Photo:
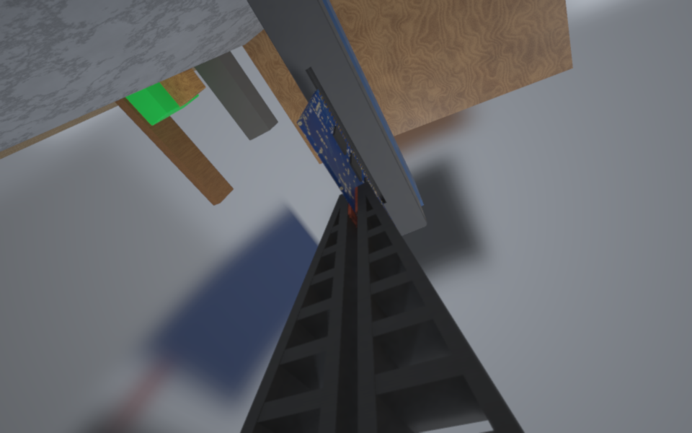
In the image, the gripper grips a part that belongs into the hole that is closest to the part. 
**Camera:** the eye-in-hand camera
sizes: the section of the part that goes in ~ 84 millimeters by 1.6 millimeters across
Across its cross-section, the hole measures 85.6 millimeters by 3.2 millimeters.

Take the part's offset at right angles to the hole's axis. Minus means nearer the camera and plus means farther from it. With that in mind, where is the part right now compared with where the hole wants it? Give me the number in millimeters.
+5.9 mm

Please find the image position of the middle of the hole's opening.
[351, 144]

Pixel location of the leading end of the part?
[360, 167]

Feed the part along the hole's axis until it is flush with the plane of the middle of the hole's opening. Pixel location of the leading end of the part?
[360, 155]

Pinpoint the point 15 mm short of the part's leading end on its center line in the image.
[361, 181]

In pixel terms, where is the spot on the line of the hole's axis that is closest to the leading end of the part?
[350, 156]

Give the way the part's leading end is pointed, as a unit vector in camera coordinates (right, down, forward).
[0.02, -0.56, 0.83]

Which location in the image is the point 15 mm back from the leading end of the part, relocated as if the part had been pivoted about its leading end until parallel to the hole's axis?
[361, 181]

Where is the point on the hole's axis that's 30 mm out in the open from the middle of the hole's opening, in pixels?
[350, 168]

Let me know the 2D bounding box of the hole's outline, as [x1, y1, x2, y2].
[305, 67, 386, 204]

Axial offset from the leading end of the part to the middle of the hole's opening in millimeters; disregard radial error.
16.6 mm

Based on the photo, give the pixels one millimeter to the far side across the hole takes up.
1.8
